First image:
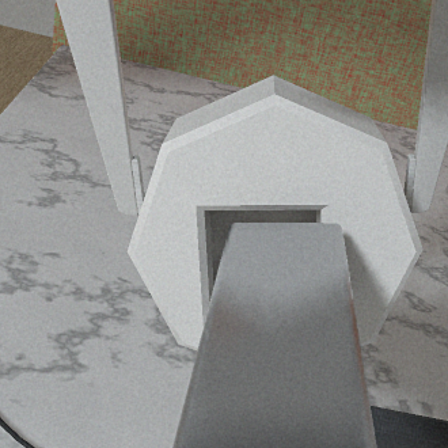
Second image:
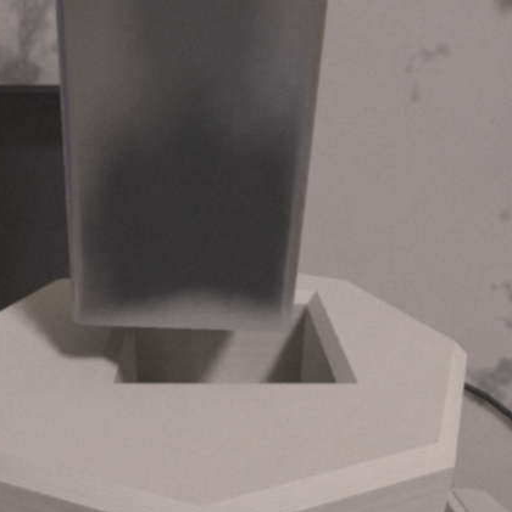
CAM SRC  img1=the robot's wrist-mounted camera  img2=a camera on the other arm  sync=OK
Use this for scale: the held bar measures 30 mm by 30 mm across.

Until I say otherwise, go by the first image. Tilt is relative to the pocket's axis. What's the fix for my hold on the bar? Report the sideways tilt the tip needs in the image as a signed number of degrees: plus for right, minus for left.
-2°
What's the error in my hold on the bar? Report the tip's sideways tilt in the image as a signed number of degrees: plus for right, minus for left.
2°
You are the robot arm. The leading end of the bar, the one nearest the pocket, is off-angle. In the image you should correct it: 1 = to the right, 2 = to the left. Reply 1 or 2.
2
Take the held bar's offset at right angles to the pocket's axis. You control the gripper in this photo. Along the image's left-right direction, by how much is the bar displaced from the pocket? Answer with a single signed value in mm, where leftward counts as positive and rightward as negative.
-6.0 mm
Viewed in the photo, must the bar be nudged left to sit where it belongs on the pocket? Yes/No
Yes
